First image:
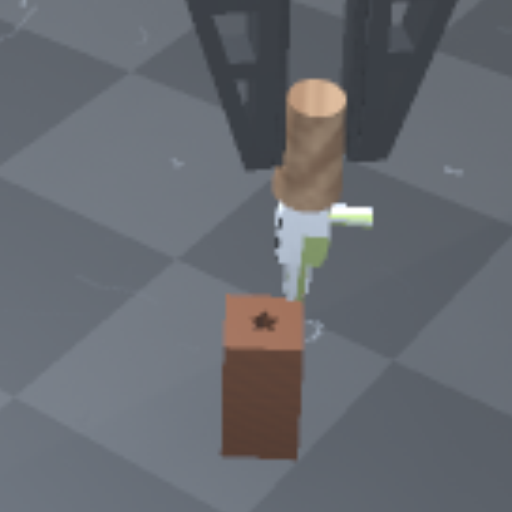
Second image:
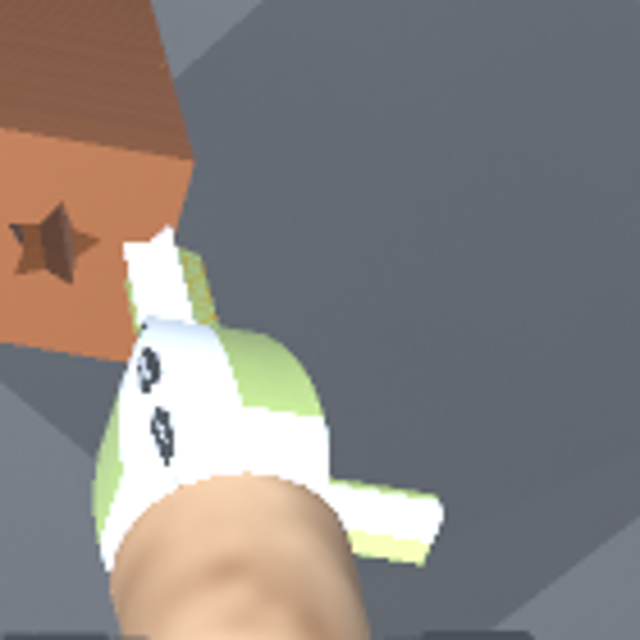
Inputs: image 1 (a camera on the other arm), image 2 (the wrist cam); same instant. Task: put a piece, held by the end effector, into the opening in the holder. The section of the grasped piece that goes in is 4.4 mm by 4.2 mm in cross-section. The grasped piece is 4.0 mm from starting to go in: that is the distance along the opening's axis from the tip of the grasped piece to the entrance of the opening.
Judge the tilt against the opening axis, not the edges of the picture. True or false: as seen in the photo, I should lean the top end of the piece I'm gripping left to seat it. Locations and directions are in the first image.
True
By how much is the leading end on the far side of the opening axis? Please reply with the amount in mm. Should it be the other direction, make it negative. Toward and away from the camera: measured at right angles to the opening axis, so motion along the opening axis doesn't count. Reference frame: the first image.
2.8
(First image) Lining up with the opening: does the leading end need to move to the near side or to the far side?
near side
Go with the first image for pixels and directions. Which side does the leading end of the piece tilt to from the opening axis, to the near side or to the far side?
far side
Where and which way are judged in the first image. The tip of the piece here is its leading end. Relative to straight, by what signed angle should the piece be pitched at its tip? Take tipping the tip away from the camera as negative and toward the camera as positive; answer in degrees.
+4.3°
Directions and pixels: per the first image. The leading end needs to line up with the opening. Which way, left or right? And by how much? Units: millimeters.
left, 5.0 mm
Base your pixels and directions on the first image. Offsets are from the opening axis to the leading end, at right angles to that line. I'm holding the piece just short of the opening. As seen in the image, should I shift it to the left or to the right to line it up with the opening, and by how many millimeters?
To the left, 5.0 mm
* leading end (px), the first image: [295, 294]
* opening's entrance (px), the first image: [264, 322]
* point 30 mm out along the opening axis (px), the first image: [269, 179]
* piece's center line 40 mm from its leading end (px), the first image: [315, 109]
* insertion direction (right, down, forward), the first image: [0.03, 0.82, 0.57]
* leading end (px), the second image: [157, 258]
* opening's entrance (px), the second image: [51, 245]
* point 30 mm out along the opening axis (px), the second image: [105, 598]
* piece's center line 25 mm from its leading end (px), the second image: [235, 589]
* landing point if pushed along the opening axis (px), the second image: [149, 219]
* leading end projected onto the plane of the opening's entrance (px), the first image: [294, 313]
